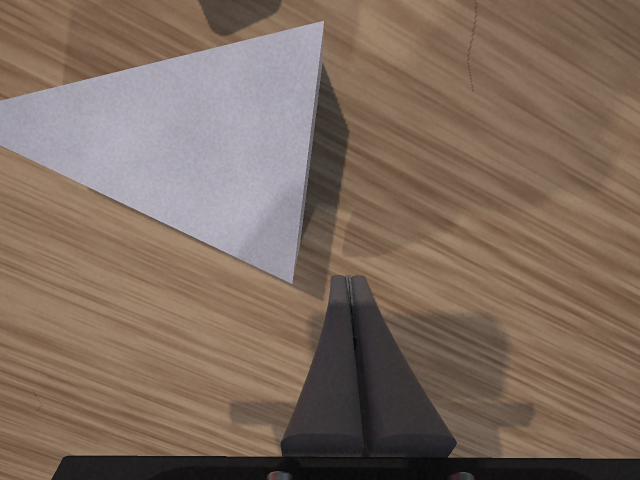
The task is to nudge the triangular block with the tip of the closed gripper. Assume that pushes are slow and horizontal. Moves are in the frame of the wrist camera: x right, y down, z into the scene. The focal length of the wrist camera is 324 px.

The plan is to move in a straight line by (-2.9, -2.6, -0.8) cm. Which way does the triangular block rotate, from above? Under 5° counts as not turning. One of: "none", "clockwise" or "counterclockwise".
clockwise

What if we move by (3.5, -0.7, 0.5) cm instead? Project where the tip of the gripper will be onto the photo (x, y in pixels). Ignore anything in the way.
(443, 262)

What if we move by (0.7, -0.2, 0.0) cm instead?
(367, 279)

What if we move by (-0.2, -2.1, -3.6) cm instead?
(353, 218)

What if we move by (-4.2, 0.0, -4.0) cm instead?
(175, 308)

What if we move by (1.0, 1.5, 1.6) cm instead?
(369, 315)
